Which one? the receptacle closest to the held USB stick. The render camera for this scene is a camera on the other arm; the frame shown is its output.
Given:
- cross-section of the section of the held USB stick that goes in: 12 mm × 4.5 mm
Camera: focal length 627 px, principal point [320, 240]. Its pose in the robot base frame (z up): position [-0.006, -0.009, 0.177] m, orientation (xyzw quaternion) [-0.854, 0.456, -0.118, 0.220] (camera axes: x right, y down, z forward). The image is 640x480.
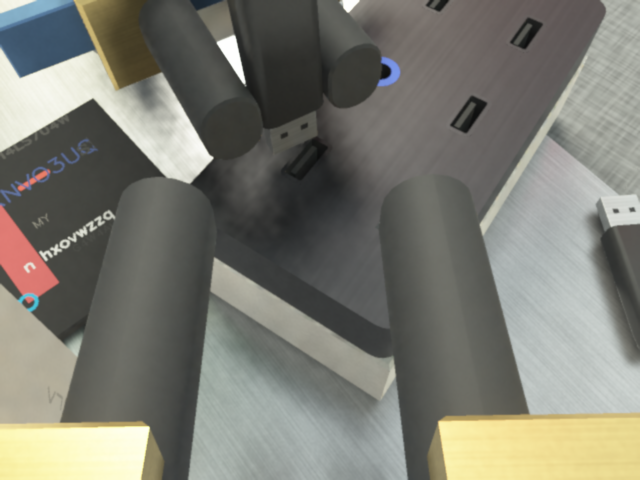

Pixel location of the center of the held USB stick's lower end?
[292, 139]

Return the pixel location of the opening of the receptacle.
[306, 159]

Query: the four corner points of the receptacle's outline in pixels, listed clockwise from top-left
[312, 138], [329, 147], [300, 181], [284, 172]

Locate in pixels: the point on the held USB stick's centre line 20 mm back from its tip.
[284, 81]

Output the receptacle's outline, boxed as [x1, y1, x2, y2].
[284, 138, 329, 181]

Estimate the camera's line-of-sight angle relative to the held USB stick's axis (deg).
38

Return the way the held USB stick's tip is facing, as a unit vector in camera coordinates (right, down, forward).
[0.05, 0.48, 0.87]

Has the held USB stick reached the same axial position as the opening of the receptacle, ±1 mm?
no

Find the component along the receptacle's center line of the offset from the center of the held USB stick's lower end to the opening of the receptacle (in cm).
0.51

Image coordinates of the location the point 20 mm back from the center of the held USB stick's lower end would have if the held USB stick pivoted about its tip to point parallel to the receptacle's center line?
[288, 81]

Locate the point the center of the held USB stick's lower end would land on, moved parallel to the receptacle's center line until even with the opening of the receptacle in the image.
[292, 151]

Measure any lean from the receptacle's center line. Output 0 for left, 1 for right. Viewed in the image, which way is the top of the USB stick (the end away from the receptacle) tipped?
0

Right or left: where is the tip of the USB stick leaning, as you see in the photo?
right

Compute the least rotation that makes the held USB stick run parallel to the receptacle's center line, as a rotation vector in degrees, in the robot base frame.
[2, 2, 0]

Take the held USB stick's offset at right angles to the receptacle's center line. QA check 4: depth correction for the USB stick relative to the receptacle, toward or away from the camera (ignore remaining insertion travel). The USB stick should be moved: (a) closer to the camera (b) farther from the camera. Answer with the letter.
a

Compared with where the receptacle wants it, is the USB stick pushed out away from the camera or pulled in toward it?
Pushed out

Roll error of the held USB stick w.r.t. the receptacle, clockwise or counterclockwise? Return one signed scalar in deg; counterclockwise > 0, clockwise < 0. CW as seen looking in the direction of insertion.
-28

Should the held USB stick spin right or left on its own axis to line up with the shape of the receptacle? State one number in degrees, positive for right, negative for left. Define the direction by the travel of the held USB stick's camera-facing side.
28

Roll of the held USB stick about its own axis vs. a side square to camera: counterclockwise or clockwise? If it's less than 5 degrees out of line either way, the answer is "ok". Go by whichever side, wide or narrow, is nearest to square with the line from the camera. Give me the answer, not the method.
counterclockwise

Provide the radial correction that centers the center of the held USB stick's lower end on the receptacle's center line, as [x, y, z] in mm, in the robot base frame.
[0.1, -4.2, 0.0]
